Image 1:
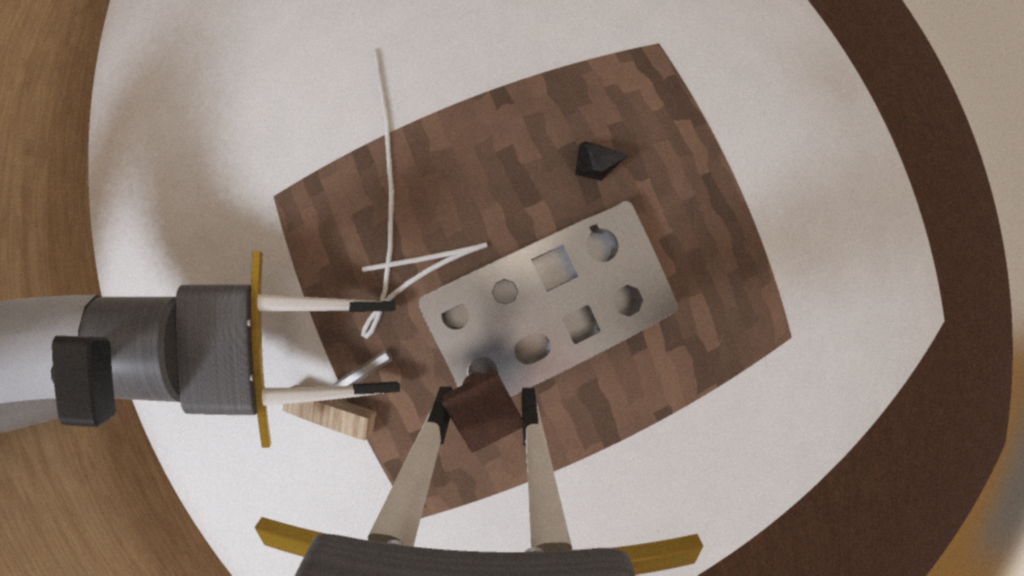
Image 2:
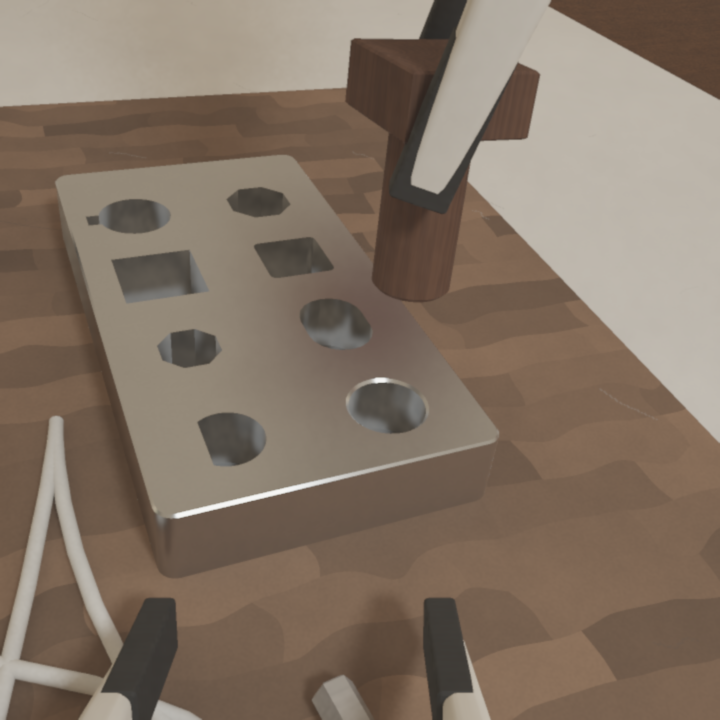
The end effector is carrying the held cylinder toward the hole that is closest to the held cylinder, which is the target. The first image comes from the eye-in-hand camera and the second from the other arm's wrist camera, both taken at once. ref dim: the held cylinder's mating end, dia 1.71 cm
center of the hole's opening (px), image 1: [482, 372]
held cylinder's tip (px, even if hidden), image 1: [477, 387]
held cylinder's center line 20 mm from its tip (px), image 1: [479, 396]
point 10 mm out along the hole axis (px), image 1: [482, 375]
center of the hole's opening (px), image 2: [387, 405]
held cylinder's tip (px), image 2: [409, 286]
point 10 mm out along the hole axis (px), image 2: [392, 373]
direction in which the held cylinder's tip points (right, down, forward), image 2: [-0.10, 0.86, 0.51]
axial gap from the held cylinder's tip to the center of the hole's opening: 35.5 mm
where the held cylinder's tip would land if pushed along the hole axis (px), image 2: [391, 408]
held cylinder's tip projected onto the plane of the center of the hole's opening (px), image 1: [481, 373]
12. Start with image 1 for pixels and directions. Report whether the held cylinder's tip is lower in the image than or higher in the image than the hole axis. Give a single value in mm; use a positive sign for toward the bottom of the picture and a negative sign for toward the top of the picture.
+1.1
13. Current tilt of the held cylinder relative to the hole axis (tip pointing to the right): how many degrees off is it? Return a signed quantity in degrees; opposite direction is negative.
-7
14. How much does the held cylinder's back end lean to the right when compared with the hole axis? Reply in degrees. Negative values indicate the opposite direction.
+7
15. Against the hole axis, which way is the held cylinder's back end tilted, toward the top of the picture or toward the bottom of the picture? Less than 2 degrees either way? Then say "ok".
ok
